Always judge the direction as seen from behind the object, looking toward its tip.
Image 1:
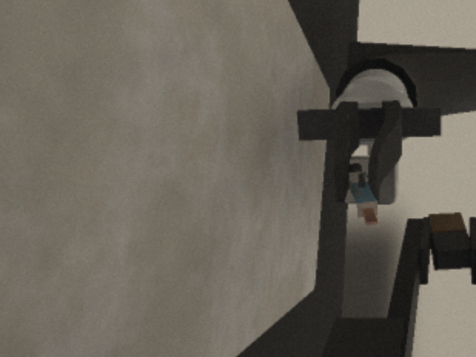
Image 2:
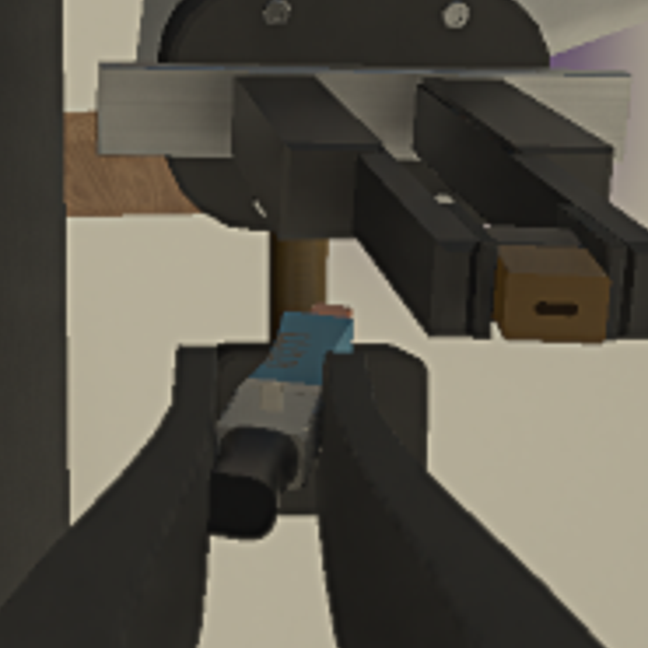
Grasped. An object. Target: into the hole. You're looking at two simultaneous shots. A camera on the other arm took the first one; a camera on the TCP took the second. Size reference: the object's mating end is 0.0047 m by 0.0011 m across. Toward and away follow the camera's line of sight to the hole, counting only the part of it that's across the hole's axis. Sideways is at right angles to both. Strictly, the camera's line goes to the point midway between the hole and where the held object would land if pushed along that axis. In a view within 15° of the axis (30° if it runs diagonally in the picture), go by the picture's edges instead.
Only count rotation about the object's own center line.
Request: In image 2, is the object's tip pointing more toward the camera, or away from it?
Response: Away
